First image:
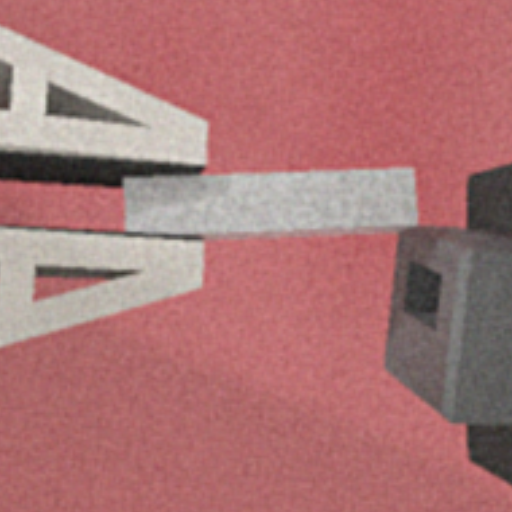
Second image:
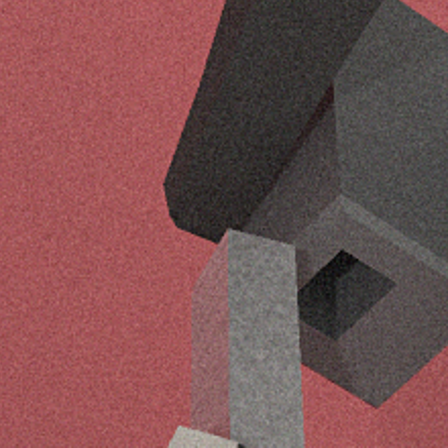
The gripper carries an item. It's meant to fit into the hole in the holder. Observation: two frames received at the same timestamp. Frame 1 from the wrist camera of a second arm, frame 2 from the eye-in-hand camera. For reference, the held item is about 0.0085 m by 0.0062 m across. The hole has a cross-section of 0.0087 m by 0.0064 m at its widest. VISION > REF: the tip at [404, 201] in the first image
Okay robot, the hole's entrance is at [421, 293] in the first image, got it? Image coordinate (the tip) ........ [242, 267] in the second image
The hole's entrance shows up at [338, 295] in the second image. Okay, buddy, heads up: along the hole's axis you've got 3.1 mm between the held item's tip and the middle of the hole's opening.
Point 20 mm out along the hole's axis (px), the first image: [253, 286]
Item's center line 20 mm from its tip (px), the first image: [229, 208]
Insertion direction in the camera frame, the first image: [0.97, 0.07, 0.24]
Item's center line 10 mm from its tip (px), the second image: [244, 363]
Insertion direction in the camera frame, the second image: [0.00, -0.47, 0.88]
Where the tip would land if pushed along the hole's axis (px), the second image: [243, 244]
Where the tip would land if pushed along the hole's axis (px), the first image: [429, 203]
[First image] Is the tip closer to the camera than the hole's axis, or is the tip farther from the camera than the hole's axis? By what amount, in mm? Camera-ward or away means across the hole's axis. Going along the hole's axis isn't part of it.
1.1 mm closer
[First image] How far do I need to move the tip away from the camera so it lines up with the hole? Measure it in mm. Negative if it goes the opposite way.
1.1
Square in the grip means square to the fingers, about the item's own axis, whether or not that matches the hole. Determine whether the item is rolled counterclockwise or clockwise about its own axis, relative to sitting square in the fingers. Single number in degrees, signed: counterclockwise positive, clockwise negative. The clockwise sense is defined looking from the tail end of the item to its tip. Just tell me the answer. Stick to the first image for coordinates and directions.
-0.3
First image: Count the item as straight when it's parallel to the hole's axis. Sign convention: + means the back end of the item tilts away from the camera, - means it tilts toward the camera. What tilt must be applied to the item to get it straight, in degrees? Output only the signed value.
-7.8
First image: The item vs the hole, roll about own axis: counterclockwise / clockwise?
Counterclockwise
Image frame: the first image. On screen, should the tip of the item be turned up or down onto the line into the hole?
down
